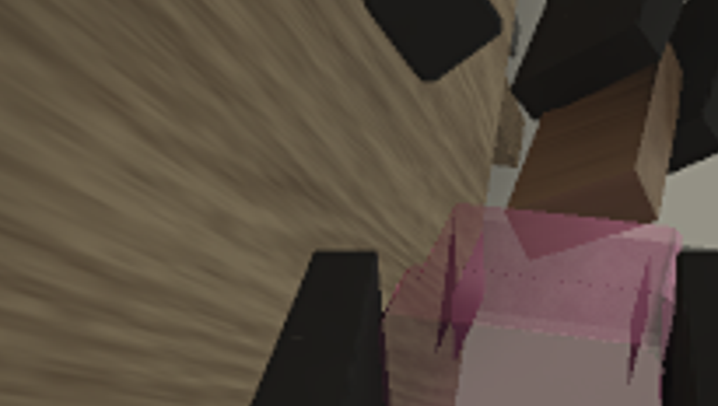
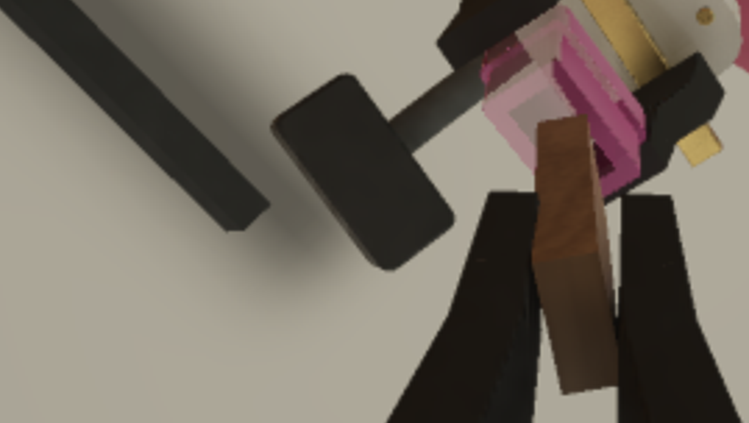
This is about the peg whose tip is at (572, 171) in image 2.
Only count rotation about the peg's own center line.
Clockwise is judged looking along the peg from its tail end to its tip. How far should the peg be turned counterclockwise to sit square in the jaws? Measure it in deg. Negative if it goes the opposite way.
-11

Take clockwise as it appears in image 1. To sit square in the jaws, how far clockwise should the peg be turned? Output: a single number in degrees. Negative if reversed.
-11

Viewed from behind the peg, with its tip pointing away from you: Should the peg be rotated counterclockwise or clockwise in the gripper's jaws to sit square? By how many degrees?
11 degrees clockwise

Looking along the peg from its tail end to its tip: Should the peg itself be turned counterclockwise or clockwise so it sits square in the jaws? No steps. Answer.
clockwise
